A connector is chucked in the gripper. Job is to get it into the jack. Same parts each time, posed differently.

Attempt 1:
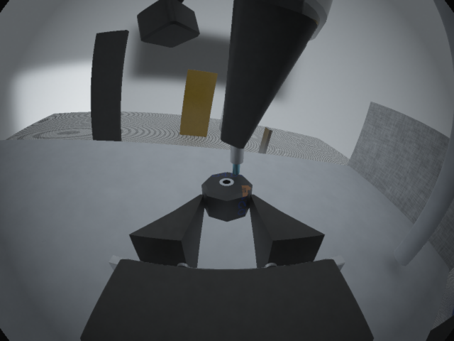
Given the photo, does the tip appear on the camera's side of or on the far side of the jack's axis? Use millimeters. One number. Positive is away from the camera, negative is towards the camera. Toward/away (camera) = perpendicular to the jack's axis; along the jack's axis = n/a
9.7

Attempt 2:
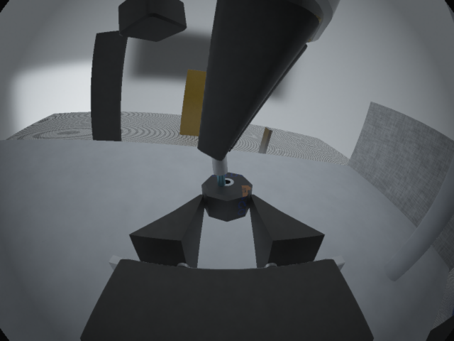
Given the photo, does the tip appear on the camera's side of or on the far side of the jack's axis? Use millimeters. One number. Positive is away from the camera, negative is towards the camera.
-4.8

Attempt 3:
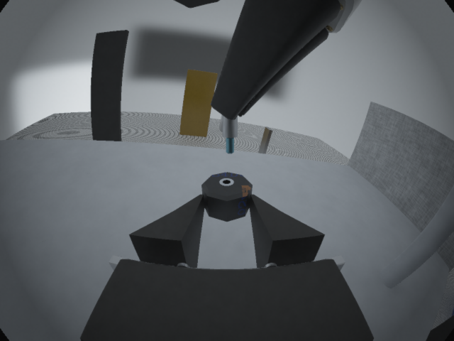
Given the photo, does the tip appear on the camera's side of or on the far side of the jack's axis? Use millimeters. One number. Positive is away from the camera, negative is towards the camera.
-0.6
